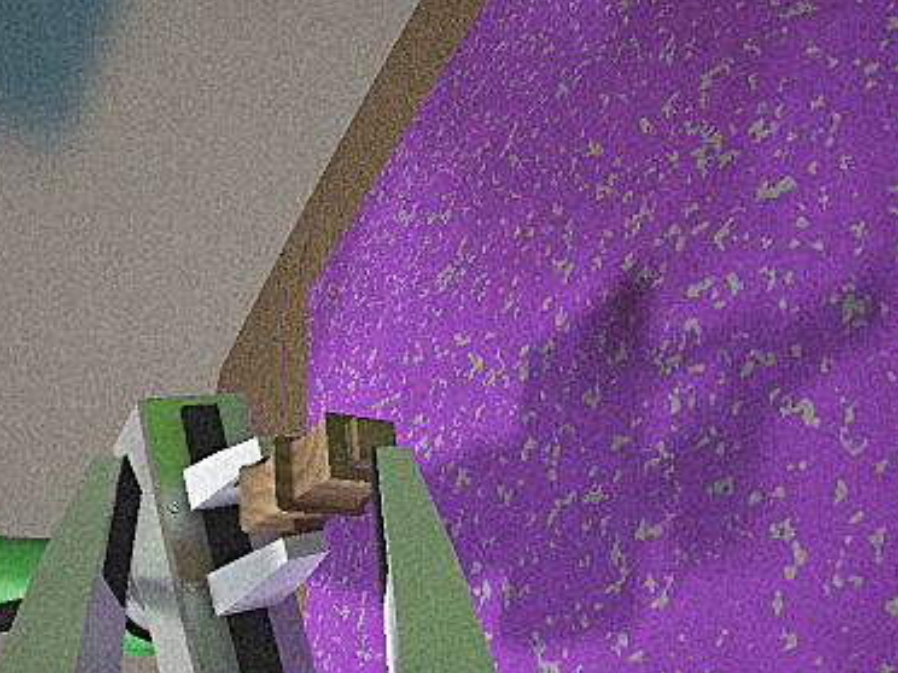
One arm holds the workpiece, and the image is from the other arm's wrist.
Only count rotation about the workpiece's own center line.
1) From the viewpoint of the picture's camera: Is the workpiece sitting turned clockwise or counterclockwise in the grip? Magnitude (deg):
clockwise, 12°
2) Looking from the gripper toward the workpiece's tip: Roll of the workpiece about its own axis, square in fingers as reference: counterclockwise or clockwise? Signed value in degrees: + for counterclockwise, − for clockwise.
12
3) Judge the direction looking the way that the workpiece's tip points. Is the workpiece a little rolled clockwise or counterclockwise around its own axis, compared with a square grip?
counterclockwise
